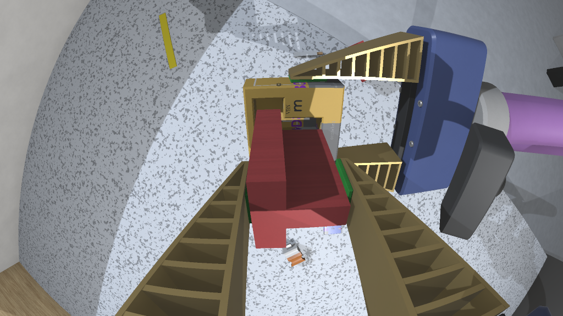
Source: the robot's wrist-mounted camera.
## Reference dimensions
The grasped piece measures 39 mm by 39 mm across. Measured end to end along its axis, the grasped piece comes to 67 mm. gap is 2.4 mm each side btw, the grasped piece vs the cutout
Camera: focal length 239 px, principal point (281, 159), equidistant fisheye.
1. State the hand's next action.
It's lined up and straight, so slide it straight in.
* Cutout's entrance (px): (288, 130)
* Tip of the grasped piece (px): (290, 138)
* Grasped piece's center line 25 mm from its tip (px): (293, 160)
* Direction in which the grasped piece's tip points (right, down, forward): [-0.03, -0.55, 0.83]
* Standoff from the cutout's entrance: 10.9 mm
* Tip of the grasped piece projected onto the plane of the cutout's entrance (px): (289, 130)
